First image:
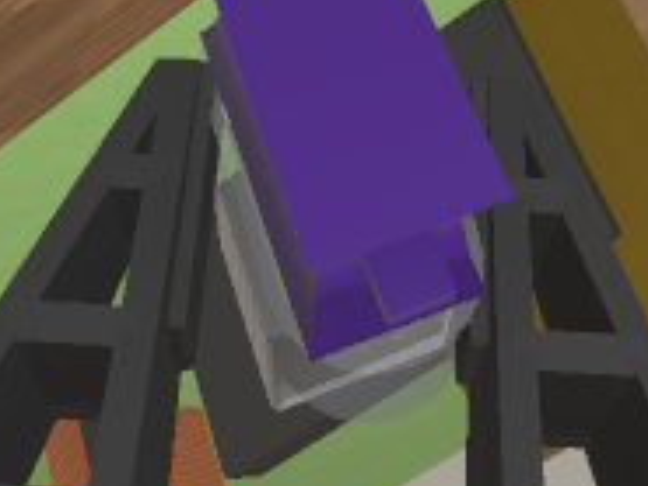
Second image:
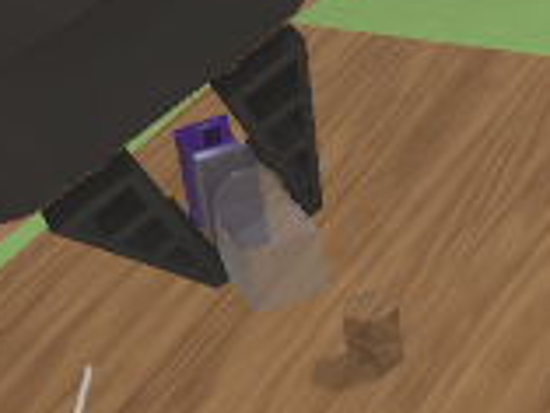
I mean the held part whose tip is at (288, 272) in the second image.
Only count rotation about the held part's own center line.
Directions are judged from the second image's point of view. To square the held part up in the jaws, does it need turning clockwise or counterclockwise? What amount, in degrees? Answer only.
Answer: 23° counterclockwise
